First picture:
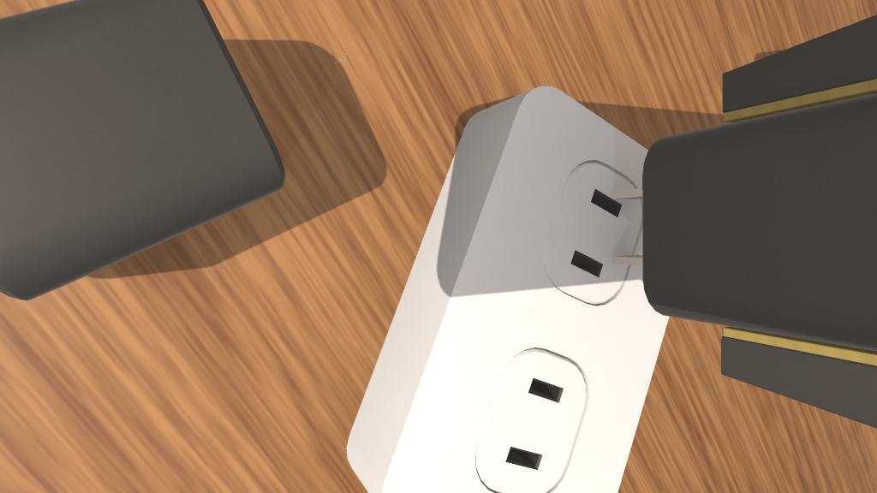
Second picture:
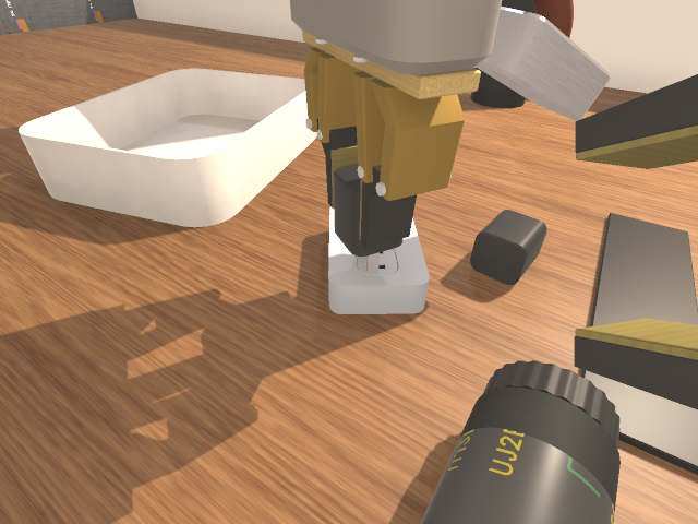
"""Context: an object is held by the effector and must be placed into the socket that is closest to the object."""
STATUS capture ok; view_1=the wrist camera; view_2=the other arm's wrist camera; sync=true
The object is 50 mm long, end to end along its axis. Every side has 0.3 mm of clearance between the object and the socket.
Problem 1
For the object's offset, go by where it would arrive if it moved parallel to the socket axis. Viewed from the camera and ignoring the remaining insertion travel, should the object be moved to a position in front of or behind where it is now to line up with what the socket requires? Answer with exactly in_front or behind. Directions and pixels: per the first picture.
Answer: in_front
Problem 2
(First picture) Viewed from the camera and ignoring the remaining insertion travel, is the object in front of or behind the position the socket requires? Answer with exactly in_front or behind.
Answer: behind
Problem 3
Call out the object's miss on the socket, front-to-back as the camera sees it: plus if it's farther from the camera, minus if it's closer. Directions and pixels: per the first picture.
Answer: +7 mm
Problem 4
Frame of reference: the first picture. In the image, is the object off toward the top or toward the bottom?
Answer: Top
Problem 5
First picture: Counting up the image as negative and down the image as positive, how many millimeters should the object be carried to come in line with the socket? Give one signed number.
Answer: +1 mm
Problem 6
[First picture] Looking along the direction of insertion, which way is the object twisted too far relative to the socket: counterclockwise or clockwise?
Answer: counterclockwise
